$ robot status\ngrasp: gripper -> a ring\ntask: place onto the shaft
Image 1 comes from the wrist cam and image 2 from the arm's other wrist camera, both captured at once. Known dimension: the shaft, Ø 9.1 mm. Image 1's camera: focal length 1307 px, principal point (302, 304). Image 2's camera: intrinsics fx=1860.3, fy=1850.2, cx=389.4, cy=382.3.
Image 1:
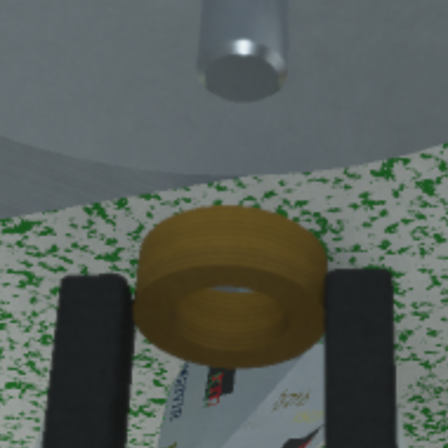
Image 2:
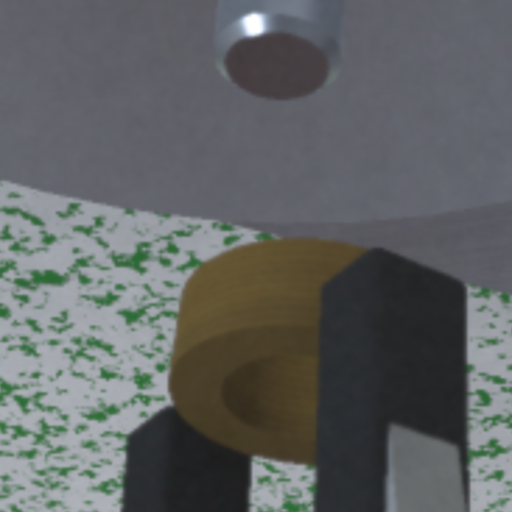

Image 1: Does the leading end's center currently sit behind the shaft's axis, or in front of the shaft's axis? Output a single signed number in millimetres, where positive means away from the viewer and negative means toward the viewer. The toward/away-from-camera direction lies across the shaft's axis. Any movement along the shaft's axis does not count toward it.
4.8
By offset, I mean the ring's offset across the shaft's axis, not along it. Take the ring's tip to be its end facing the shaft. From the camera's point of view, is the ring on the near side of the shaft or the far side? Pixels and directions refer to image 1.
The far side.
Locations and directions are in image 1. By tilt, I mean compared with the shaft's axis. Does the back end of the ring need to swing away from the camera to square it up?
Yes
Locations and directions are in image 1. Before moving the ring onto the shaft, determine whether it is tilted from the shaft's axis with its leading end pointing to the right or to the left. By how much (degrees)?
0.7° right
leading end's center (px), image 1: (233, 260)
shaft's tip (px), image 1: (241, 78)
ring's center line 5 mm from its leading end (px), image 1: (230, 304)
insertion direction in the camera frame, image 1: [0.02, -0.86, 0.52]
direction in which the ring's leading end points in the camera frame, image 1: [0.03, -0.84, 0.55]
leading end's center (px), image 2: (315, 313)
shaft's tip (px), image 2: (276, 66)
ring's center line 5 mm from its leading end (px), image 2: (308, 376)
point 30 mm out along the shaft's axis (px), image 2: (244, 441)
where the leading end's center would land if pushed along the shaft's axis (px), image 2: (329, 96)
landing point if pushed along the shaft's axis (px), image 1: (241, 109)
